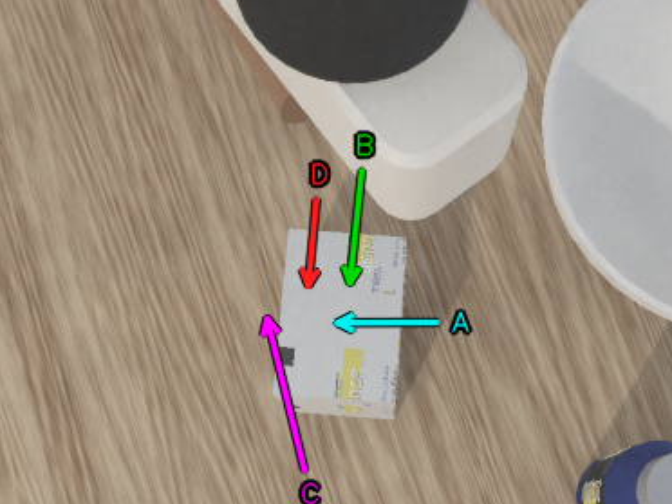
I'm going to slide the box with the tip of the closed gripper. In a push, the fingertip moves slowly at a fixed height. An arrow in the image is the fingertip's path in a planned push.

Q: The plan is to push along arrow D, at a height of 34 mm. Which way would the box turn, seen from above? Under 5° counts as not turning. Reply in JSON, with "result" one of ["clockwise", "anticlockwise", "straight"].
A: {"result": "anticlockwise"}
